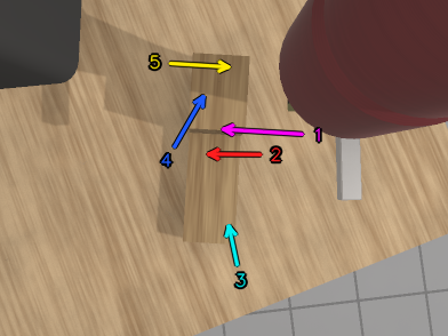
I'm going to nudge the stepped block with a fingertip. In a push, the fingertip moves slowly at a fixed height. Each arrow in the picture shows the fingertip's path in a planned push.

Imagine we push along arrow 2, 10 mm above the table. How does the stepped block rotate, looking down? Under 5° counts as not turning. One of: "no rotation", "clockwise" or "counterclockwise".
clockwise

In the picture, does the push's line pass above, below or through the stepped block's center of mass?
Below it

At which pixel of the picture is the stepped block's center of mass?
(215, 129)

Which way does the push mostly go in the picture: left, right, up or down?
left

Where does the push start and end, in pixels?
From (260, 154) to (209, 154)
